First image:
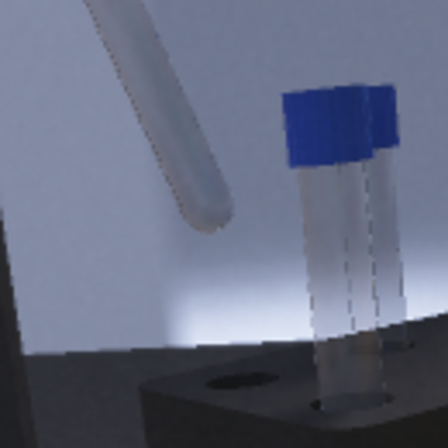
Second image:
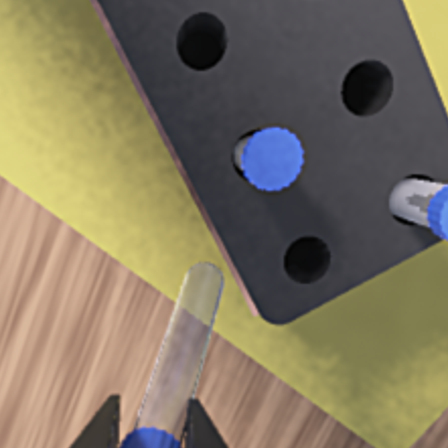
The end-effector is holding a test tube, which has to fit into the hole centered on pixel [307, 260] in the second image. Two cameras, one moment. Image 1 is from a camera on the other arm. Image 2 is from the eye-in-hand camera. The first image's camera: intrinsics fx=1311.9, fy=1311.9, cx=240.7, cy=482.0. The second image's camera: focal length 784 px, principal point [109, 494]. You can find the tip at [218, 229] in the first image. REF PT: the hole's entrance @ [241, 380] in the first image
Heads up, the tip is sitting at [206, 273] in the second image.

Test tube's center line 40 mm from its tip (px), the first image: [131, 40]
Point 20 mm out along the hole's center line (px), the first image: [229, 270]
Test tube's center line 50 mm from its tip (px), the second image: [175, 378]
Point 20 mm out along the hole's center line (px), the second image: [317, 270]
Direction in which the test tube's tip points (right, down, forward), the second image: [0.23, -0.66, 0.71]
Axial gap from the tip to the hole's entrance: 25.0 mm
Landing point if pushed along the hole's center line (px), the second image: [205, 260]
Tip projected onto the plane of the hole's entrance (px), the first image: [232, 353]
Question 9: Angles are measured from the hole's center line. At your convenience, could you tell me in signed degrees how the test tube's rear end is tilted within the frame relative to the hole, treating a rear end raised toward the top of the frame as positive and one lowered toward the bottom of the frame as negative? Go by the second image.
-18°
